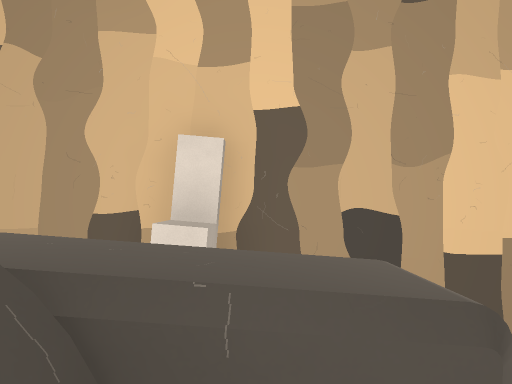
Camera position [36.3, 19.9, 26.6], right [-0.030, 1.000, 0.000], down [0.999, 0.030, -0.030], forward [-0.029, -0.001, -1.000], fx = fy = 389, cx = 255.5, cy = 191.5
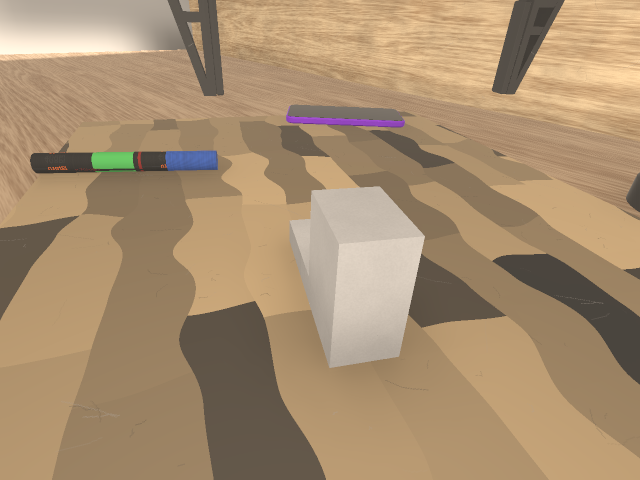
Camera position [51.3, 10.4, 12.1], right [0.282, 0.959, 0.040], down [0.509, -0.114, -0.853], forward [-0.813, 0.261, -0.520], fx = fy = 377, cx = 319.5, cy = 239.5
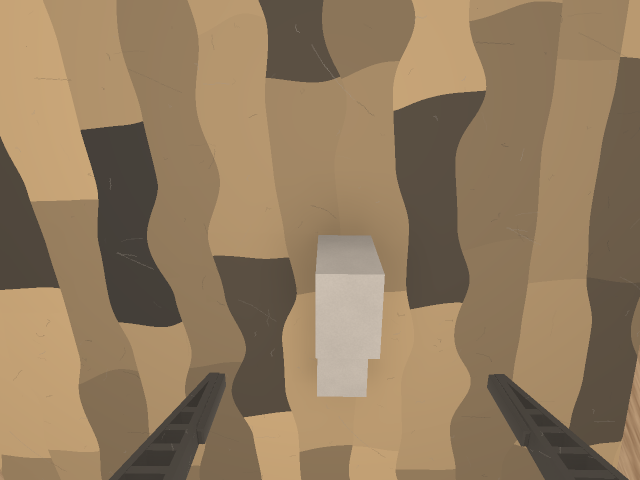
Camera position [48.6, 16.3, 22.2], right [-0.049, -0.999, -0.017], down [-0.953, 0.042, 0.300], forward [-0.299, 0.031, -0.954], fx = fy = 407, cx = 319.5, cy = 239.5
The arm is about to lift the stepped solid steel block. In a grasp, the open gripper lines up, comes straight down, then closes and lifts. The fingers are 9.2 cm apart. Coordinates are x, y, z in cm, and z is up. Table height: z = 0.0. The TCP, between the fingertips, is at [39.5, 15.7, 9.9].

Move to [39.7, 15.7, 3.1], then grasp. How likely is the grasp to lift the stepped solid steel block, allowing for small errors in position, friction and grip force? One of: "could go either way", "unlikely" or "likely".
likely

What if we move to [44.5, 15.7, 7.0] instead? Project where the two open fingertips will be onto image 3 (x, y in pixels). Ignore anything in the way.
[228, 223] and [468, 222]

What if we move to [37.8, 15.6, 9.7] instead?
[235, 415] and [484, 416]

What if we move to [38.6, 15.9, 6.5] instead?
[242, 348] and [451, 349]

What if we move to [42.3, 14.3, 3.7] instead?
[278, 246] and [471, 246]

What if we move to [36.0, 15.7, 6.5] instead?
[252, 396] and [453, 398]

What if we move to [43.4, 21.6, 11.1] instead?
[9, 298] and [312, 299]

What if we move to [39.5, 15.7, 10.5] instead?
[222, 389] and [493, 390]

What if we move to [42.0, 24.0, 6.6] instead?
[42, 285] and [260, 286]
